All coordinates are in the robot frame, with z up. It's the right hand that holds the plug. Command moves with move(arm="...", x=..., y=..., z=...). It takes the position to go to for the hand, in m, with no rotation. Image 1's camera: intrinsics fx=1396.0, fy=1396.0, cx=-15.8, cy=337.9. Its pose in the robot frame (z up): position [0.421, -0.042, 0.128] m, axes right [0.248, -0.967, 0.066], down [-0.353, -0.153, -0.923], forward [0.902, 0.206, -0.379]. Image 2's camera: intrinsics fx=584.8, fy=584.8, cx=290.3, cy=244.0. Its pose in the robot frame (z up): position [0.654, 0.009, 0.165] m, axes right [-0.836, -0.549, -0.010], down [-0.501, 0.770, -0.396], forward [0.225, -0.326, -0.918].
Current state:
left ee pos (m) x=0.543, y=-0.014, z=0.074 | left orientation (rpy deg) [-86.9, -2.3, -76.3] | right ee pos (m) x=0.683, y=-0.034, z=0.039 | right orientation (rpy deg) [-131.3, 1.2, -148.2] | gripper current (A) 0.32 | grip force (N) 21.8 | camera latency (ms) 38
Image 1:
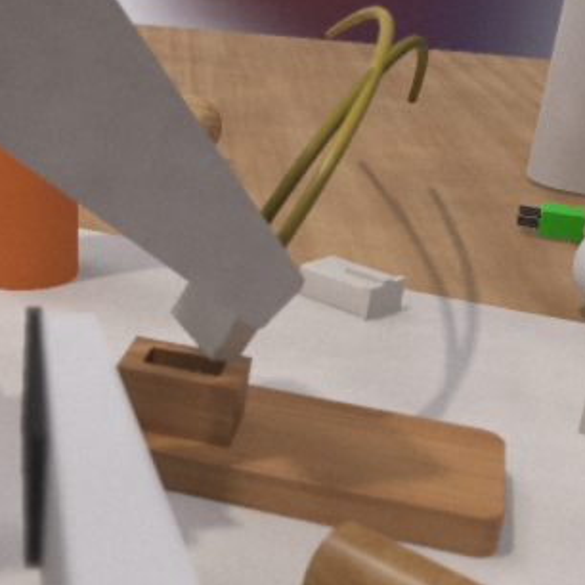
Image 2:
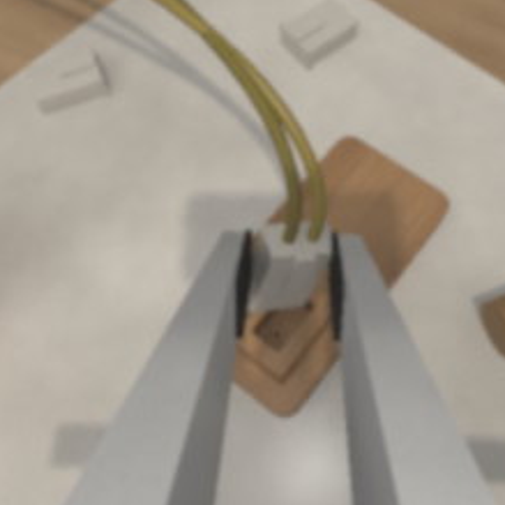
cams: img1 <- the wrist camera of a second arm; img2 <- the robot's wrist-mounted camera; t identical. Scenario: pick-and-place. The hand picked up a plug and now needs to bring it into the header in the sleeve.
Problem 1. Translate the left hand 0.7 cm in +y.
move(arm="left", x=0.543, y=-0.007, z=0.074)
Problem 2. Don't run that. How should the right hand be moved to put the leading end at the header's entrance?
move(arm="right", x=0.678, y=-0.031, z=0.035)
